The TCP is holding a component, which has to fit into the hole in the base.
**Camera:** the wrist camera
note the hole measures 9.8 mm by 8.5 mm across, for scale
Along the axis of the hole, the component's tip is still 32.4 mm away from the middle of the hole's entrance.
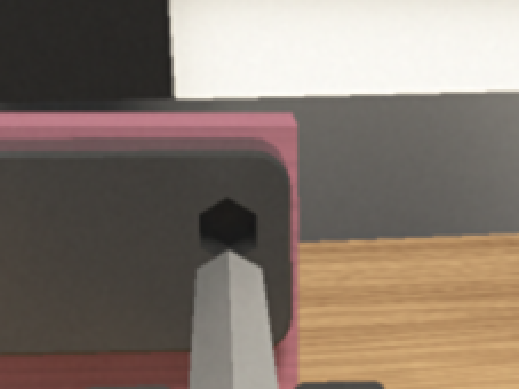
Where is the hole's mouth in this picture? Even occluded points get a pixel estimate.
(228, 231)
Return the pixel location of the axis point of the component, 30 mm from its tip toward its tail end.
(233, 372)
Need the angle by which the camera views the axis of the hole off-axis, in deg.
13°
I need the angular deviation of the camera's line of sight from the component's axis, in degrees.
16°
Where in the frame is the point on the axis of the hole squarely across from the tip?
(230, 293)
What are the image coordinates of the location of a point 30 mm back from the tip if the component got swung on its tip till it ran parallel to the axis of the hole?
(233, 372)
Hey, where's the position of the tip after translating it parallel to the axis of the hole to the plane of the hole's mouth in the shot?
(227, 225)
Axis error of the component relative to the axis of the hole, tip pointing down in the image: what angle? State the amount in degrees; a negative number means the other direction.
0
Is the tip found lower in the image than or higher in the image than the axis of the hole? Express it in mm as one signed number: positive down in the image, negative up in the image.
-0.8
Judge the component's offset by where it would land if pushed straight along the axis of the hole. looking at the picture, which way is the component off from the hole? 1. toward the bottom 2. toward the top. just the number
2
